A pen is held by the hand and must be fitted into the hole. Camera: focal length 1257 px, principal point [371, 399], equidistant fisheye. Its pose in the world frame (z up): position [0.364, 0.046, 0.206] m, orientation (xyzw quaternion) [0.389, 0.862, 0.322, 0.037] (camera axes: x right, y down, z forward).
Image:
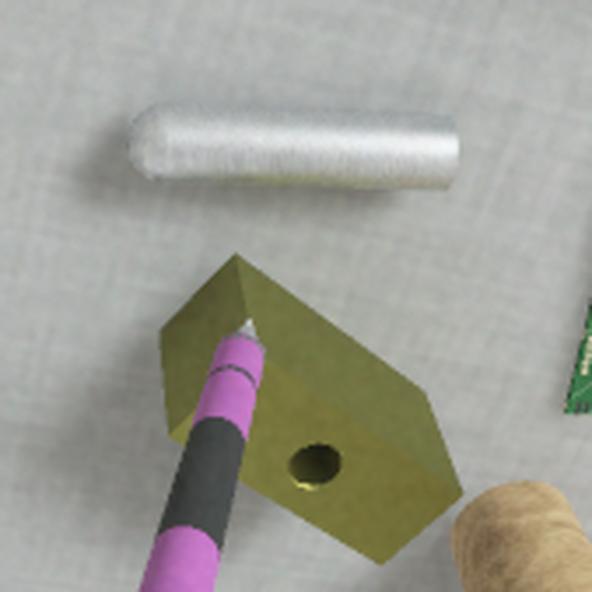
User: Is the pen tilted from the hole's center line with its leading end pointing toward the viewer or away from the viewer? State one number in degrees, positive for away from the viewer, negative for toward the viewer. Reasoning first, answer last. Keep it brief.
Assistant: Leading end at [249, 322]
50 mm back along its center line: [214, 450]
If it were straight, that would be at [292, 527]
The difference has a component of 79.8 px toward the viewer
At about 5.95 px/mm, that's 79.8 / 5.95 = 13.4 mm
Its back end leans asin(13.4 / 50) = 16° that way, so its leading end points away from the viewer
Final answer: 16
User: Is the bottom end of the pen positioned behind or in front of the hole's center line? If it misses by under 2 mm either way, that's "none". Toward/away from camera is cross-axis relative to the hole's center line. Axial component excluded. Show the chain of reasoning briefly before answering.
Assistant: Leading end at [249, 322], hole at [315, 466]
Gap along the axis ≈ 1.6 mm
Pushed straight in, it lands at [248, 317]
Its miss has a component of 160.3 px toward the viewer
Scale that way ≈ 4.69 px/mm
Offset = 160.3 / 4.69 = 34.2 mm
Final answer: in front
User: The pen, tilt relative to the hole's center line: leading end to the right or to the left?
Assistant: right
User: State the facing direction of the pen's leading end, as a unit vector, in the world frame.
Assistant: [0.05, 0.30, -0.95]
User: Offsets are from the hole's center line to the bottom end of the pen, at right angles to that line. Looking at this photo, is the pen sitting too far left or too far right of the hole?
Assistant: It's sitting too far left.
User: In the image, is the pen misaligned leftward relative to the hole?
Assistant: Yes
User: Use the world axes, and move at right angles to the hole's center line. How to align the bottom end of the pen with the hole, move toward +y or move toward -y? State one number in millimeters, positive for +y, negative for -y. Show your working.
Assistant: Move to the right ≈ 5.6 mm, along [-0.80, 0.60, 0.00]
Move away from the viewer ≈ 34.2 mm, along [0.60, 0.80, 0.00]
y: 5.6 × 0.6 + 34.2 × 0.8 = 30.7 mm
Final answer: 30.7
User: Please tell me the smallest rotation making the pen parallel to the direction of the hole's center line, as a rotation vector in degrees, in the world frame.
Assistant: [-18, 3, 0]
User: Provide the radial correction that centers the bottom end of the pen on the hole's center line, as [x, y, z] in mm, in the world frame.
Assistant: [16.2, 30.6, 0.0]
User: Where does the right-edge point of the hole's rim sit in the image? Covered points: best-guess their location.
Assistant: [341, 460]
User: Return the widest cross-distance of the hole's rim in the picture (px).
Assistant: 54 px
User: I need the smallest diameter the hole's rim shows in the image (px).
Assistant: 41 px
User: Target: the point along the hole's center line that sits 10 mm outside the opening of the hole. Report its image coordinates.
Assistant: [324, 502]
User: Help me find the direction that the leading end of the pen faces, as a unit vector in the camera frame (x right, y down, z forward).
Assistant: [0.00, -0.38, 0.93]
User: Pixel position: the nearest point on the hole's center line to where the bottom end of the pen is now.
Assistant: [317, 471]
